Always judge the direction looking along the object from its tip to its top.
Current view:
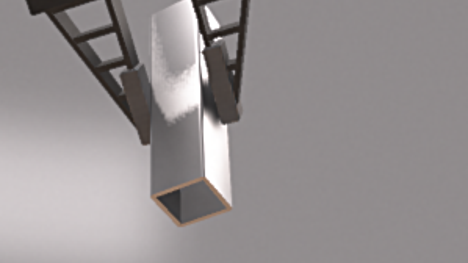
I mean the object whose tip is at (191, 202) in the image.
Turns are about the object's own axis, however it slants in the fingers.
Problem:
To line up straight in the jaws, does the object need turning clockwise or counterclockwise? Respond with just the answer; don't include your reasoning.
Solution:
clockwise
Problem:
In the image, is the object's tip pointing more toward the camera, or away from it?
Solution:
toward
